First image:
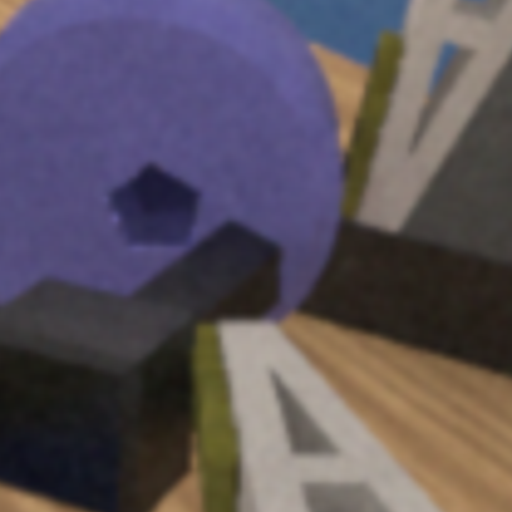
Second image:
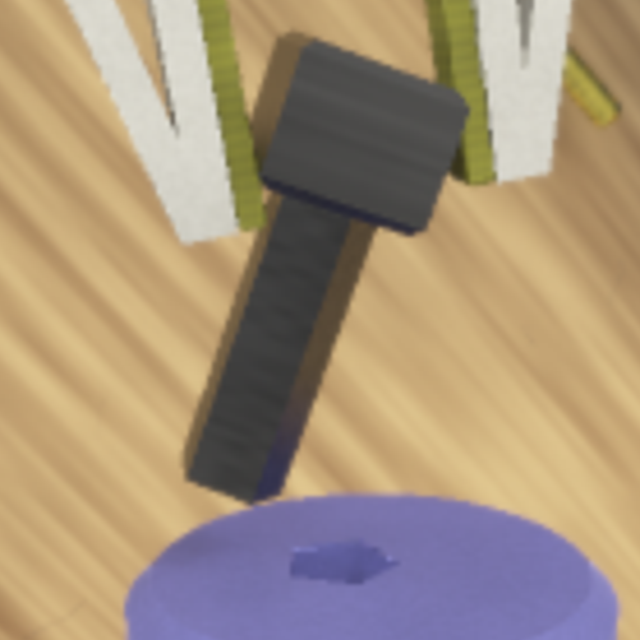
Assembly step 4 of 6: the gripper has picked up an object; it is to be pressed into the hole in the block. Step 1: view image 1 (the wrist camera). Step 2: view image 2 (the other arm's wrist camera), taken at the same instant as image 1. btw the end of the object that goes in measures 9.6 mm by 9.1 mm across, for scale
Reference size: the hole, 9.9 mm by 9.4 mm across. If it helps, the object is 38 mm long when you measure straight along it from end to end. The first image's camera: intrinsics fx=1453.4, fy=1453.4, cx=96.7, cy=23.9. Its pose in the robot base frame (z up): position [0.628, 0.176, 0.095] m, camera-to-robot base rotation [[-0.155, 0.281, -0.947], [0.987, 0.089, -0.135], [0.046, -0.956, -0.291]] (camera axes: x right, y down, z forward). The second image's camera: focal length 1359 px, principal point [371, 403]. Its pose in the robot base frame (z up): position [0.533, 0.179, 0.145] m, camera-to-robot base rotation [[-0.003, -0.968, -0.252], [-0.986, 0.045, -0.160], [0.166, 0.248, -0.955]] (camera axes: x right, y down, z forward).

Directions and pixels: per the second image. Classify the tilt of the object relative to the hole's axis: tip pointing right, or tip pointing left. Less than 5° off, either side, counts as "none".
left
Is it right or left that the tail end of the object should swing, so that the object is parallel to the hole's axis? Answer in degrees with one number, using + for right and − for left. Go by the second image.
-20
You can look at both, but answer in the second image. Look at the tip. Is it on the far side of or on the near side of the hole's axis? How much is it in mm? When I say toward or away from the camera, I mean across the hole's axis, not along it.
far side, 1 mm
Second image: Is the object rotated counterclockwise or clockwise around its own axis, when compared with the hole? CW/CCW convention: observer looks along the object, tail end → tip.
counterclockwise
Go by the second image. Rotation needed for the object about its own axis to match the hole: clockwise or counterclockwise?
clockwise
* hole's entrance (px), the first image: [155, 210]
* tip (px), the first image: [242, 266]
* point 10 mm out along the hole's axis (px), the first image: [143, 249]
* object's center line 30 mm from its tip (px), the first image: [98, 388]
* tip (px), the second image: [227, 480]
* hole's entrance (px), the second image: [340, 561]
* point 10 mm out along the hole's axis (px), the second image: [340, 453]
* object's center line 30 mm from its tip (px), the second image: [342, 150]
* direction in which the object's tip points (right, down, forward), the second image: [-0.34, 0.91, 0.23]
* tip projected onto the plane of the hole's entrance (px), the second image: [230, 560]
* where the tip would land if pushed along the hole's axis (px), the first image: [247, 236]
